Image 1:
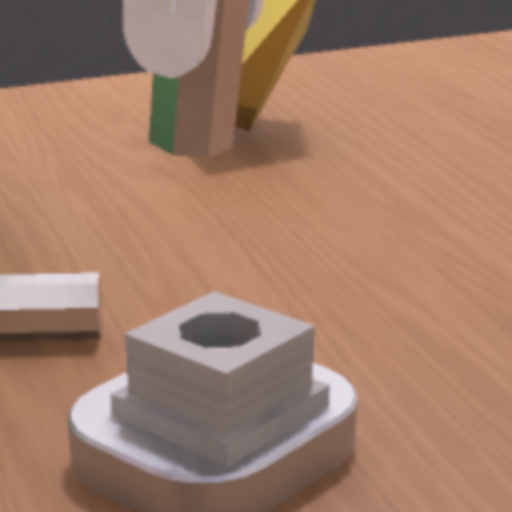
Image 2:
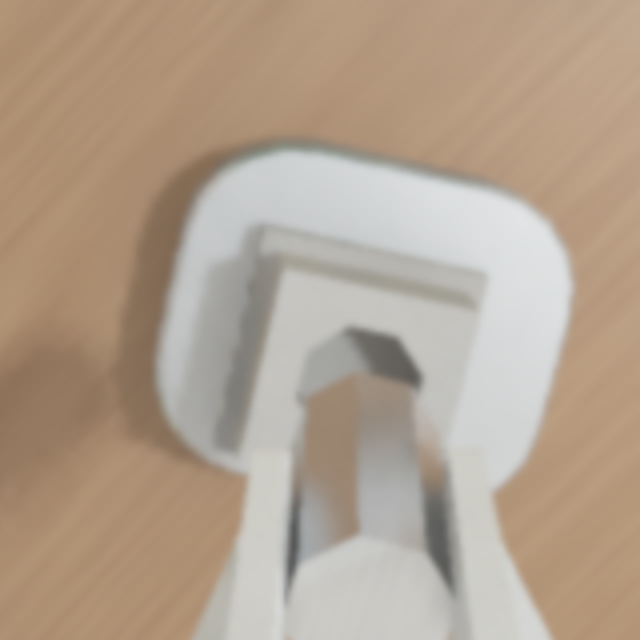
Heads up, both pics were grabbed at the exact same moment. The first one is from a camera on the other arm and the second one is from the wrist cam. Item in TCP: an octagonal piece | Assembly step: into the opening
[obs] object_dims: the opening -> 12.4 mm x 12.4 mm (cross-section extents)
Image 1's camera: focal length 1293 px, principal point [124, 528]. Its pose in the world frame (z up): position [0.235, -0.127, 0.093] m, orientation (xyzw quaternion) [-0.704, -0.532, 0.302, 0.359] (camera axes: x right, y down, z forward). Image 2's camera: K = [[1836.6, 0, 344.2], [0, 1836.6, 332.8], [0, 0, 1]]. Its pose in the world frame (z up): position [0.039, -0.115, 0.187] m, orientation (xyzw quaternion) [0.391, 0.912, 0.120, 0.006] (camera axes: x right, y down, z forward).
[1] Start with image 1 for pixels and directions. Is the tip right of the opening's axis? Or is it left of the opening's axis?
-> Left

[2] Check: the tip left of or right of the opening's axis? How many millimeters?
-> 4.1 mm left

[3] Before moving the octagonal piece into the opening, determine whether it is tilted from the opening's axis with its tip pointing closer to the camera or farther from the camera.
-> Farther

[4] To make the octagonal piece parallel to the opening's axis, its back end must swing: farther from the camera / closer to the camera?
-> Farther

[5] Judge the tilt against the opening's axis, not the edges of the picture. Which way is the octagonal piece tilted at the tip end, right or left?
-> Left

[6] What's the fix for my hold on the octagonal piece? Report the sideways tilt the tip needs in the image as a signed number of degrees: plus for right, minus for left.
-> 6°

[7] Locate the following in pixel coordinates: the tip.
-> [190, 137]

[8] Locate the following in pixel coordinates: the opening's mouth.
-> [219, 329]

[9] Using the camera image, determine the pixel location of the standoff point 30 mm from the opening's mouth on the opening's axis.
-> [219, 135]

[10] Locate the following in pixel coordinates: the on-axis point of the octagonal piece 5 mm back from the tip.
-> [193, 103]

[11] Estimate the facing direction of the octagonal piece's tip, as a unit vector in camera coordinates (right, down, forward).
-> [-0.05, 0.73, 0.68]

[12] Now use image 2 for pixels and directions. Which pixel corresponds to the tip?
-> [364, 438]

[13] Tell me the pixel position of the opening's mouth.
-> [359, 388]

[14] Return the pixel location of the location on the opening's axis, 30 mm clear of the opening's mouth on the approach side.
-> [391, 476]

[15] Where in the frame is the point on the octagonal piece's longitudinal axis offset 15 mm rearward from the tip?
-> [366, 521]

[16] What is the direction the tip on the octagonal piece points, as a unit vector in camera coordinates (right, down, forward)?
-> [0.00, -0.38, 0.93]

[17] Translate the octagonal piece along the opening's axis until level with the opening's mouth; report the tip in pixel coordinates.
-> [337, 356]

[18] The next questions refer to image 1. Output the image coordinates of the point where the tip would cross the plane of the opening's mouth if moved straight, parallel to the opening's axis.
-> [193, 331]
